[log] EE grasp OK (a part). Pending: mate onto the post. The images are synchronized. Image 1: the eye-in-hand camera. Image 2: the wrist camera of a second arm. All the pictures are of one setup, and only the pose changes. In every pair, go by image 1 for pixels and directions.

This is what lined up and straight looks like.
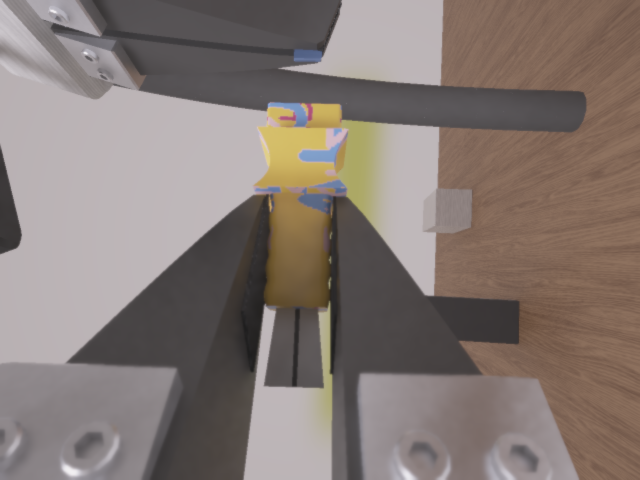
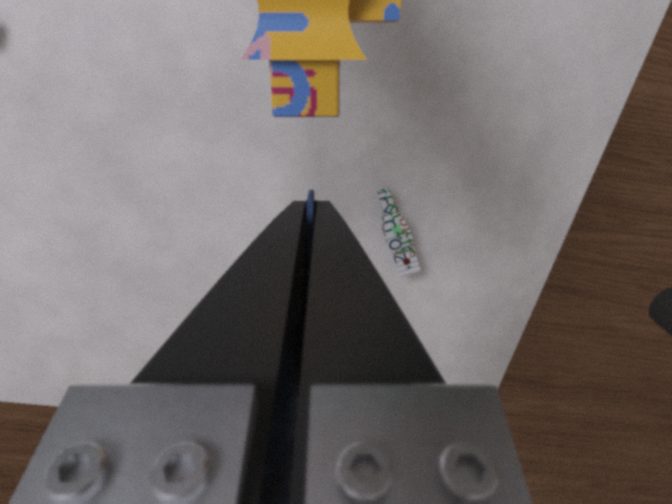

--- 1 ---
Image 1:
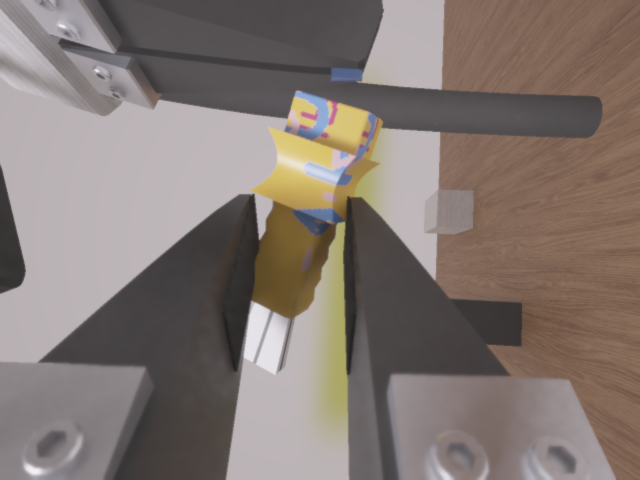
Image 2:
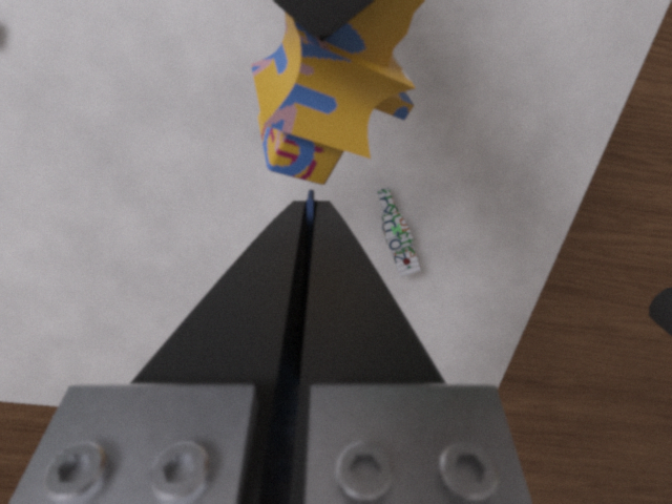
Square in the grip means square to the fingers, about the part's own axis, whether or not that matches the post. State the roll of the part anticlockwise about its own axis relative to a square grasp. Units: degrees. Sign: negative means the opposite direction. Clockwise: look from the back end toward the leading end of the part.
22.4

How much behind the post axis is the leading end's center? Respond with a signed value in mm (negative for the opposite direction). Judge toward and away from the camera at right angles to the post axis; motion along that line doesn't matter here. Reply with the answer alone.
-3.5

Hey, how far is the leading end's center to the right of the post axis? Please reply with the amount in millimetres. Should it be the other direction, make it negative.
-1.2

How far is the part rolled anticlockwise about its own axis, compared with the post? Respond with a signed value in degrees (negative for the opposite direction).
18.2

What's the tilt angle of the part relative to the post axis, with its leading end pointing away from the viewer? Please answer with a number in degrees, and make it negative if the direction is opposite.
-27.5

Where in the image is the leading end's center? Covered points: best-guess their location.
[340, 105]

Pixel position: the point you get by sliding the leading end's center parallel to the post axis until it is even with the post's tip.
[341, 70]

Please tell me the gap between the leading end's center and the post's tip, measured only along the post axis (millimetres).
8.6 mm

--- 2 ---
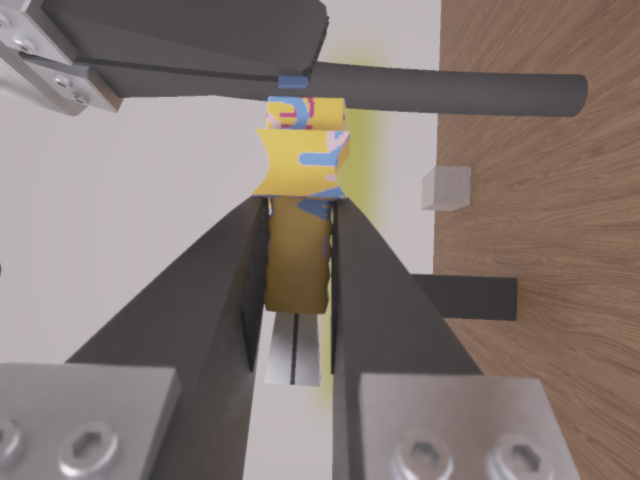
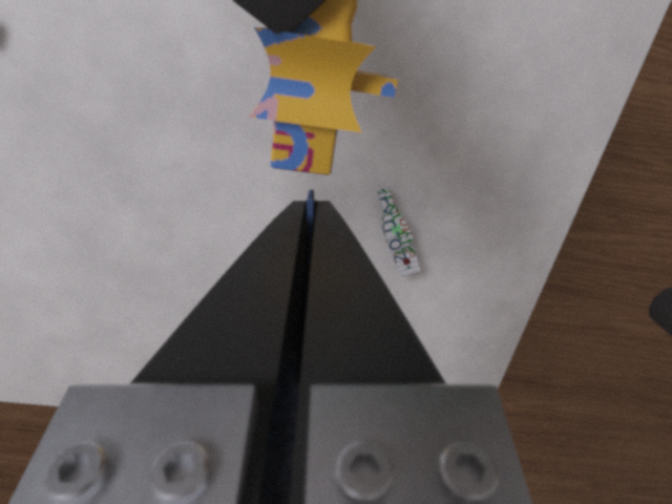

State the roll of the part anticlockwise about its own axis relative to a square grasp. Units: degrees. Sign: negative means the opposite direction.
3.1

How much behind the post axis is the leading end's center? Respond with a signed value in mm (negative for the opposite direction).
-2.0

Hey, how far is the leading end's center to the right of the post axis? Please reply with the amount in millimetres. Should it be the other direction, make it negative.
3.6

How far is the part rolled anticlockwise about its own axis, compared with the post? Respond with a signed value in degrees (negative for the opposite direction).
3.1

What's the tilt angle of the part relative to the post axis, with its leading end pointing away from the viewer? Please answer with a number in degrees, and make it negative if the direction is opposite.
-8.4

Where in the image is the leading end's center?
[308, 106]

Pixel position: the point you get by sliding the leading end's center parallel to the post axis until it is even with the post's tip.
[309, 83]

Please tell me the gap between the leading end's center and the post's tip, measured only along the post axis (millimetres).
5.7 mm

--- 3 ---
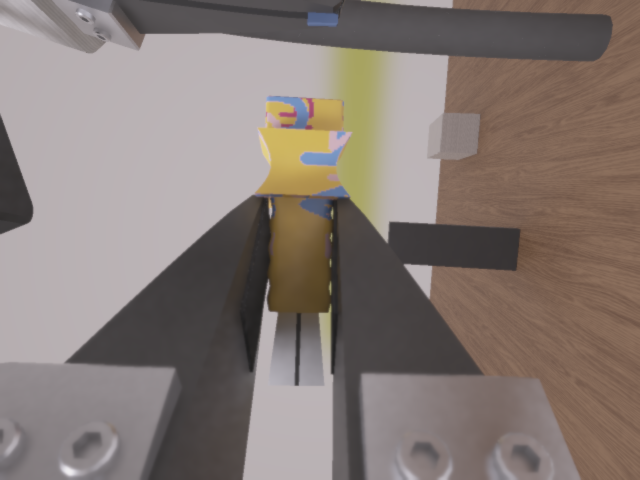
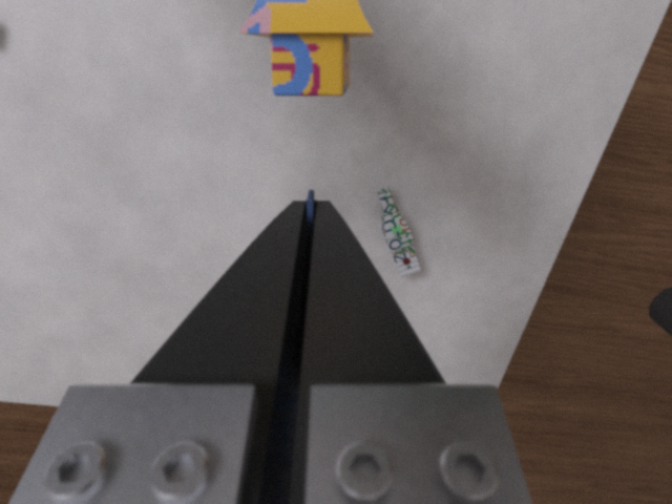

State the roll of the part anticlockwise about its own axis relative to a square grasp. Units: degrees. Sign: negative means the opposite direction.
-4.4

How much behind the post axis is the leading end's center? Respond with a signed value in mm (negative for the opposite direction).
1.4

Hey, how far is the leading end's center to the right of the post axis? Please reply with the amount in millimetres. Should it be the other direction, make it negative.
-3.5

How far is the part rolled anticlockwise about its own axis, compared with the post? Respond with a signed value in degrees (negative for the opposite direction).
-4.4

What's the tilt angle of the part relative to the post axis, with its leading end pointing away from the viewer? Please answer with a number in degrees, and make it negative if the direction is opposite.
0.0

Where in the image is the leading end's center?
[304, 107]

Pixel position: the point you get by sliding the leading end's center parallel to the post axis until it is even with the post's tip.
[307, 28]

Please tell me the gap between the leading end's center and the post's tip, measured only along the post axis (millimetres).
18.8 mm

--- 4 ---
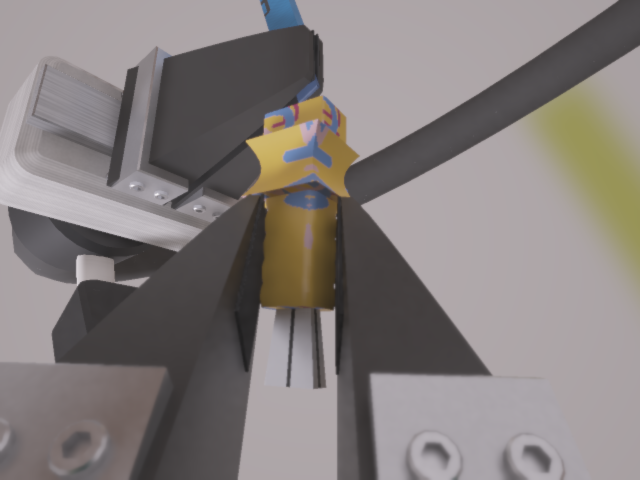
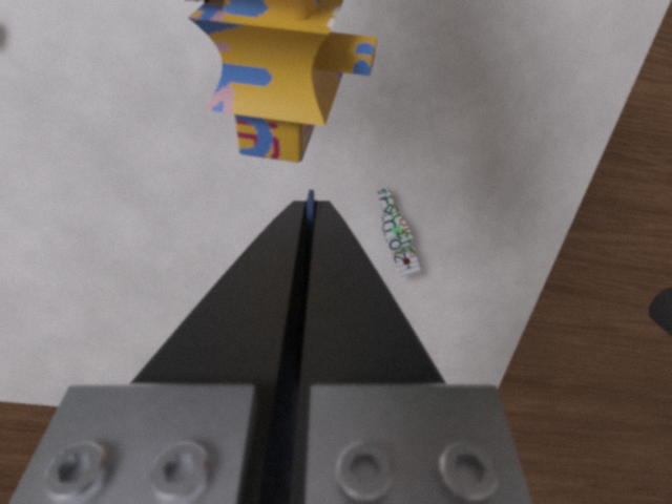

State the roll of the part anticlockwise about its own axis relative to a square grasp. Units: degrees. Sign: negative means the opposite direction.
31.6

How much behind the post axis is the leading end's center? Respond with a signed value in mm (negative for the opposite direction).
-4.4

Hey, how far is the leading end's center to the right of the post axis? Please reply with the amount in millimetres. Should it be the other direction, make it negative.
-2.4

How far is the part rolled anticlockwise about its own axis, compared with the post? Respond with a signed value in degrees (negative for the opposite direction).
-8.9

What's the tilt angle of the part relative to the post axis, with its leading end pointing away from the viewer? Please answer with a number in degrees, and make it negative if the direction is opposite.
-14.1

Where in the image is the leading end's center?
[305, 115]

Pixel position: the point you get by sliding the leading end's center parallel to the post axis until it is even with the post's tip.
[296, 85]

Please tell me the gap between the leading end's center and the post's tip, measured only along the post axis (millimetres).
11.3 mm

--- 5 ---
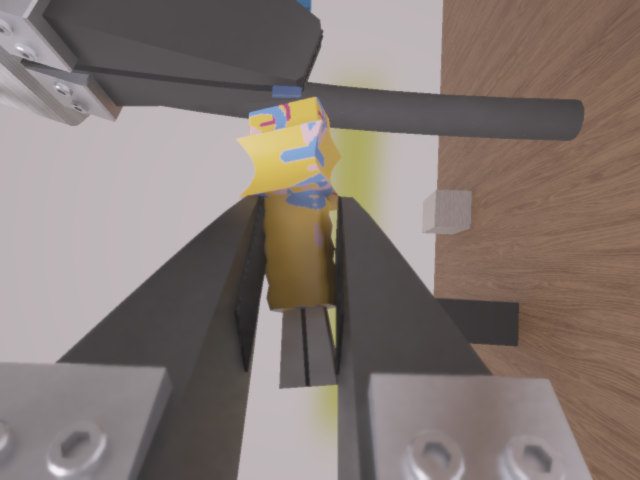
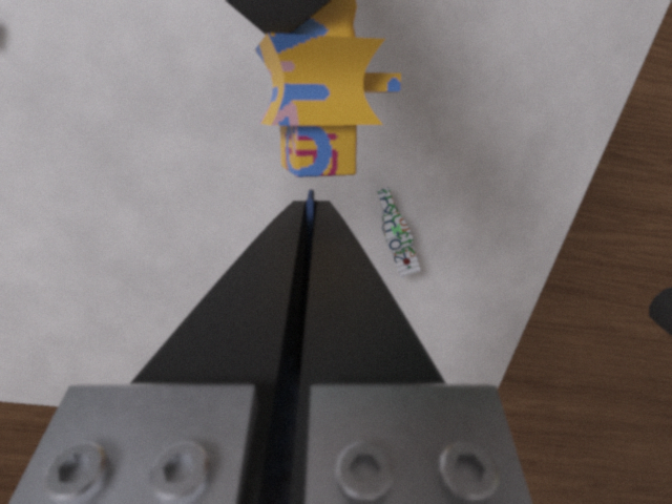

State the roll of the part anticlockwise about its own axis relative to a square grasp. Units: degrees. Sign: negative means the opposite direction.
15.4

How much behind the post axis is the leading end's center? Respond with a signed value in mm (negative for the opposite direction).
1.1

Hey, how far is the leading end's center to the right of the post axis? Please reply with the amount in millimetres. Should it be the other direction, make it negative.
1.0

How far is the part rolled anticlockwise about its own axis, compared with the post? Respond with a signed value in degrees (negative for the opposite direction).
15.4

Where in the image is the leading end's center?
[289, 115]

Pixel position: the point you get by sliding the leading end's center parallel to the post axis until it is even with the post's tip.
[290, 100]

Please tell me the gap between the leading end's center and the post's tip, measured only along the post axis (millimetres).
4.3 mm
